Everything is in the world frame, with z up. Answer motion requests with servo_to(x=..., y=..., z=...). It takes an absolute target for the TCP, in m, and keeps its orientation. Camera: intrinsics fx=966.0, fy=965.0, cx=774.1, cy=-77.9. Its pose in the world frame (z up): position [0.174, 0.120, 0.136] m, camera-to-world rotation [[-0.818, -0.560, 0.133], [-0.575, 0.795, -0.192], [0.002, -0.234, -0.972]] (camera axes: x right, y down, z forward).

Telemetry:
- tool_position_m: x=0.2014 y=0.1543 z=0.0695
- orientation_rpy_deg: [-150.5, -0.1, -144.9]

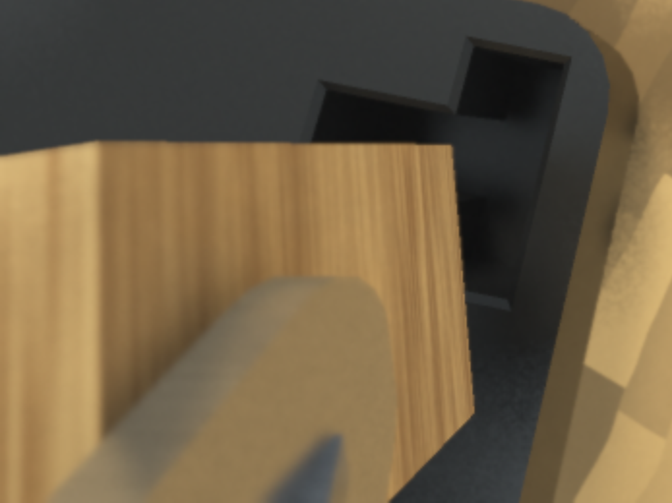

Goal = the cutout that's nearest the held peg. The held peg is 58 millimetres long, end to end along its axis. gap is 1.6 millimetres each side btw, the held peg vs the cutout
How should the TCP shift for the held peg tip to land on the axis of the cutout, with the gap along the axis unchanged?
servo_to(x=0.2092, y=0.1428, z=0.0695)
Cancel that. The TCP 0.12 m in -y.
servo_to(x=0.2014, y=0.0343, z=0.0695)
